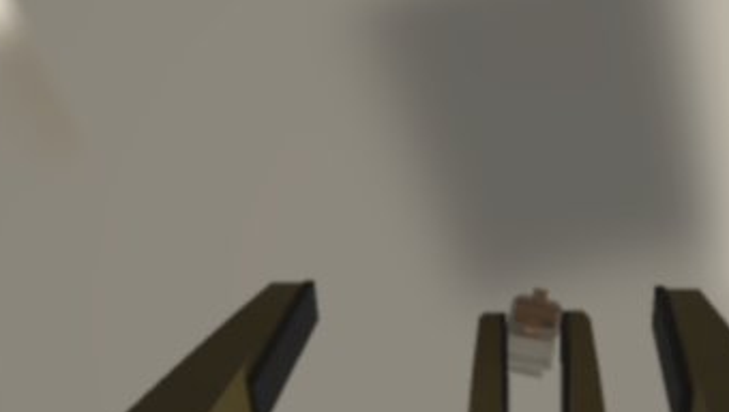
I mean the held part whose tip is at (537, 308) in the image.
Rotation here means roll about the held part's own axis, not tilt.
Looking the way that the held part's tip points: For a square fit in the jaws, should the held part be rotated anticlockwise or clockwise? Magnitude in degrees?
Clockwise, 14°
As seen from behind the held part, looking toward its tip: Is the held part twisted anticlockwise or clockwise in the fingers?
Anticlockwise
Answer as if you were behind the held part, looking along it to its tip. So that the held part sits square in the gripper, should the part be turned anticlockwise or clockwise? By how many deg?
Clockwise, 14°
